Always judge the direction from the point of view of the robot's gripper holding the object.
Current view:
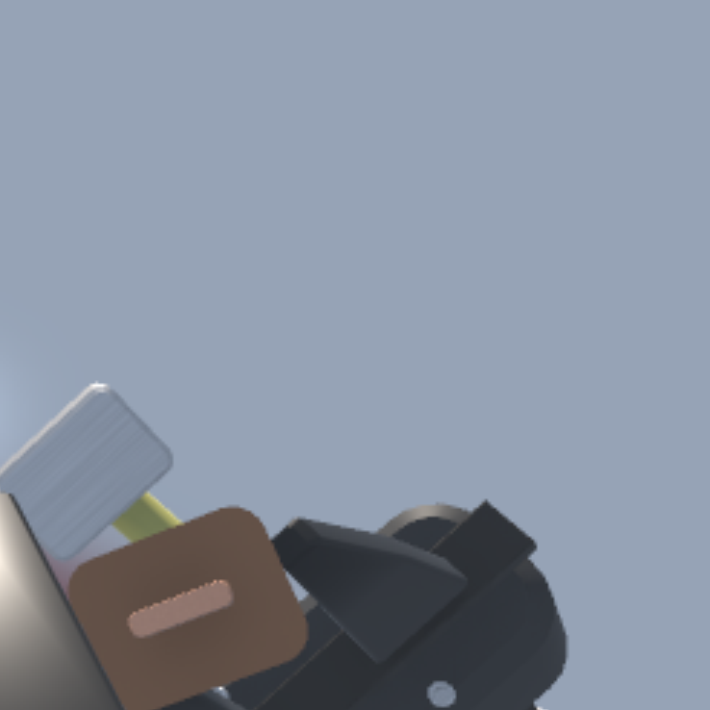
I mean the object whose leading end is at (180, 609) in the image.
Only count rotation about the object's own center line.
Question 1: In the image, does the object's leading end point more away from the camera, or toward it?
toward
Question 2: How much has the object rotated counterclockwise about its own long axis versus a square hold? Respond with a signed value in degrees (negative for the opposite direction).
21
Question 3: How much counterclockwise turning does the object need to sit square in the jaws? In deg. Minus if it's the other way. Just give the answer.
-21
